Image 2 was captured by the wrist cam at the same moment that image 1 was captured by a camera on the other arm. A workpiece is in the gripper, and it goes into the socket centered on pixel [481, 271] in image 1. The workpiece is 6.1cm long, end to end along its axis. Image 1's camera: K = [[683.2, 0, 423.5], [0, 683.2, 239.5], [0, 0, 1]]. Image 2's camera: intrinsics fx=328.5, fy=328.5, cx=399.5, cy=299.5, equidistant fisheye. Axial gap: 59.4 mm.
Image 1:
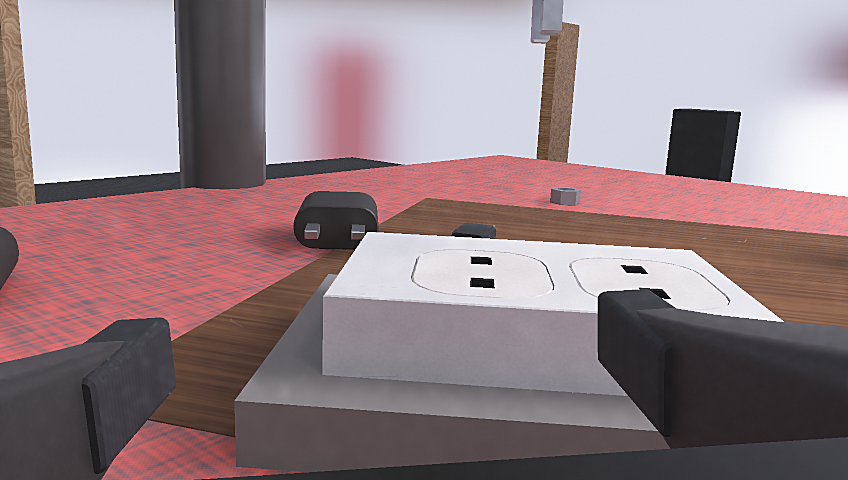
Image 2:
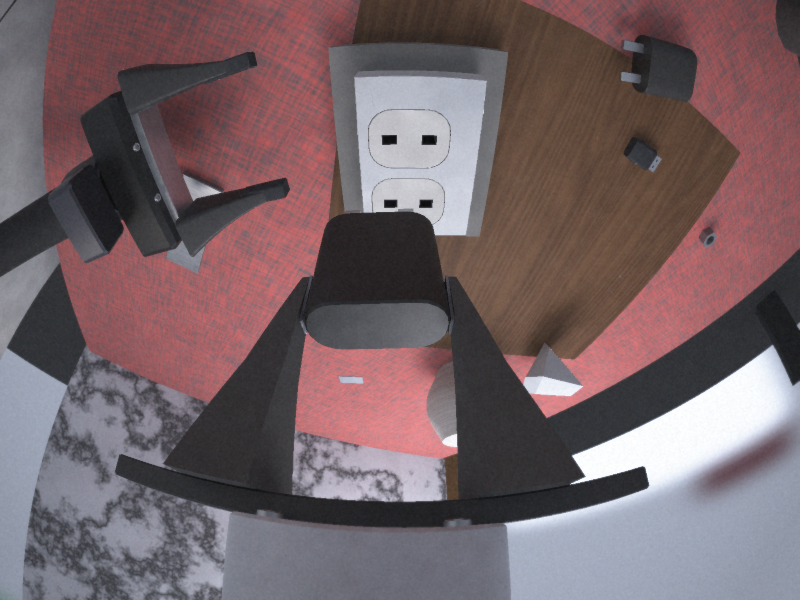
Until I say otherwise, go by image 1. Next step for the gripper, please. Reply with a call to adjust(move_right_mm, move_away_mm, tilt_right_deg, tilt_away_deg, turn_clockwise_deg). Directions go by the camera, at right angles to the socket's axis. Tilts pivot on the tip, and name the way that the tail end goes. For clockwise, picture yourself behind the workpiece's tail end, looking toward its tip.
adjust(-11.3, 13.5, 2, -2, 0)
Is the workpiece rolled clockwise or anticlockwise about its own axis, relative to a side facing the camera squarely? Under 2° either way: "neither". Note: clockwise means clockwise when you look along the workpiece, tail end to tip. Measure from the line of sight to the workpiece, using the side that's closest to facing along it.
Anticlockwise
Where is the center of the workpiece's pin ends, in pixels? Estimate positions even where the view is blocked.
(544, 38)
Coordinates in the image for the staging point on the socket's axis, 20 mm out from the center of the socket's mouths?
(486, 197)
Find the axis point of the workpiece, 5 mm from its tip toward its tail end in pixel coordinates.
(545, 15)
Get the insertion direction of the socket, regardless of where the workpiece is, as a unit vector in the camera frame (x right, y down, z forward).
[-0.04, 0.97, 0.23]
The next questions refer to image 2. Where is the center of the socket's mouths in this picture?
(409, 139)
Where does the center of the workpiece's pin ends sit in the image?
(379, 212)
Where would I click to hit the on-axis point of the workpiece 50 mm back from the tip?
(377, 299)
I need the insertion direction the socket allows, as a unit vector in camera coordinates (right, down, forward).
[-0.01, -0.75, 0.66]
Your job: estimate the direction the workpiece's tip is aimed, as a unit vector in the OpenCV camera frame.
[-0.03, -0.73, 0.68]
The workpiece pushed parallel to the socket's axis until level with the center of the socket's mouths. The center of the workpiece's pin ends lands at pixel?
(384, 156)
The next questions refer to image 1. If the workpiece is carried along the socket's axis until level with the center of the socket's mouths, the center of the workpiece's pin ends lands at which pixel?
(524, 289)
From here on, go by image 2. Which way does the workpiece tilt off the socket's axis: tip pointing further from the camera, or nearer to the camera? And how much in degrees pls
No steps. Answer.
Further, 1°
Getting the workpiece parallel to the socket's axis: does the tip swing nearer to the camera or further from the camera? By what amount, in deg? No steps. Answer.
Nearer, 1°
